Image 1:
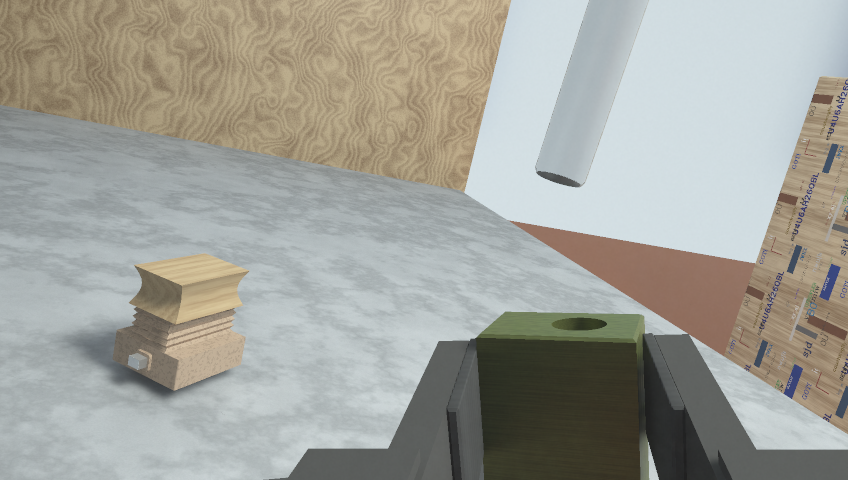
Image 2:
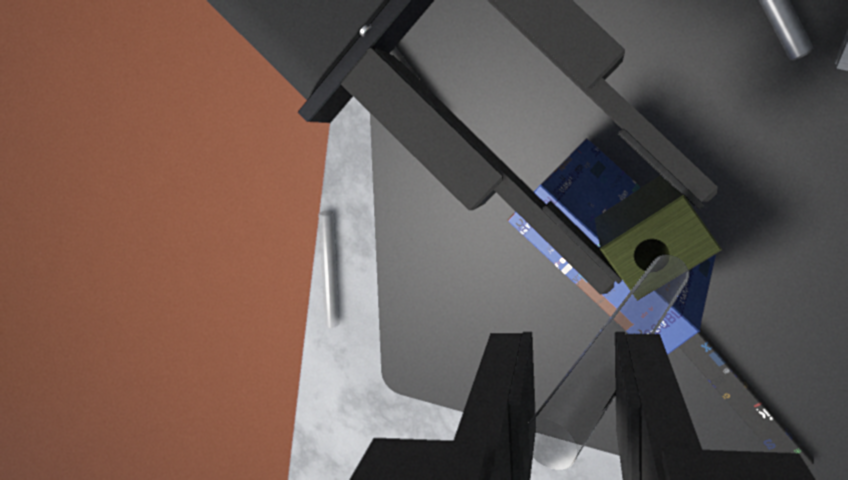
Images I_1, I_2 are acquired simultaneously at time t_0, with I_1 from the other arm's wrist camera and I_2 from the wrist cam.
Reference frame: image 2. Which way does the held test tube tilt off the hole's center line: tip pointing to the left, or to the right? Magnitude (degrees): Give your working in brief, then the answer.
Tip at (670, 271)
50 mm back along its center line: (616, 348)
If it were straight, that would be at (700, 326)
The difference has a component of 80.2 px to the left
At about 4.64 px/mm, that's 80.2 / 4.64 = 17.3 mm
Its tail end leans asin(17.3 / 50) = 20° that way, so its tip points to the right
Answer: 20° right
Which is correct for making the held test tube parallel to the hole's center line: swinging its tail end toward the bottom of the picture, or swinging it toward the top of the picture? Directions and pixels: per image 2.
up
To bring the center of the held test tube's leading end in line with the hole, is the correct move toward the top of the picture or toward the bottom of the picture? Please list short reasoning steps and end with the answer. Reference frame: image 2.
Tip at (670, 271), hole at (651, 255)
Gap along the axis ≈ 30.7 mm
Pushed straight in, it lands at (657, 248)
Its miss has a component of 6.9 px toward the top of the picture
Scale that way ≈ 2.95 px/mm
Offset = 6.9 / 2.95 = 2.3 mm
Answer: down
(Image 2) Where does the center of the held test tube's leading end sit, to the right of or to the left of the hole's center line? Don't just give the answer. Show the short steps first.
Tip at (670, 271), hole at (651, 255)
Gap along the axis ≈ 30.7 mm
Pushed straight in, it lands at (657, 248)
Its miss has a component of 5.5 px to the right
Scale that way ≈ 3.16 px/mm
Offset = 5.5 / 3.16 = 1.7 mm
Answer: right
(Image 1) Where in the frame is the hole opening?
(578, 323)
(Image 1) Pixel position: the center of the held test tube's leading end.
(558, 179)
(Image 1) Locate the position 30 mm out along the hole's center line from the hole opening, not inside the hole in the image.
(573, 181)
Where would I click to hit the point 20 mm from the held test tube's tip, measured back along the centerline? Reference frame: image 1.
(590, 83)
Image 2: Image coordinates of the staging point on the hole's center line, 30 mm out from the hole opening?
(662, 278)
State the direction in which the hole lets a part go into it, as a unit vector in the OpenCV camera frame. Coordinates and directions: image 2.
[0.20, -0.20, 0.96]
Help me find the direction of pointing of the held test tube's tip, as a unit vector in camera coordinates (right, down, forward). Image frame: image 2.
[0.53, -0.32, 0.79]
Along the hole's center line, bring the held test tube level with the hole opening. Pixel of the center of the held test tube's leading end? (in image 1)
(564, 324)
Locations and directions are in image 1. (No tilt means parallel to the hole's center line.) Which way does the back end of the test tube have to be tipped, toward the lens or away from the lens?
Away from the lens
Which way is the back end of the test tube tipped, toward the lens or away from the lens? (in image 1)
Toward the lens
